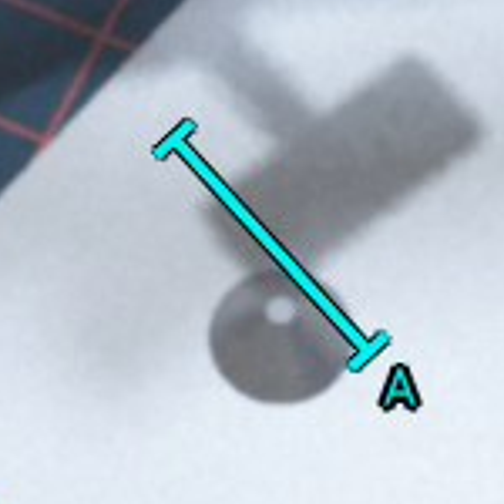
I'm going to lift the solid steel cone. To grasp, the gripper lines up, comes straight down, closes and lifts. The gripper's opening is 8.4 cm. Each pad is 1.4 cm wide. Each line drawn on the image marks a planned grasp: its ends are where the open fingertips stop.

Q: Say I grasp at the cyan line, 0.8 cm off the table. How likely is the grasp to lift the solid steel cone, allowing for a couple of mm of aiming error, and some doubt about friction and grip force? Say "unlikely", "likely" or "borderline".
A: unlikely
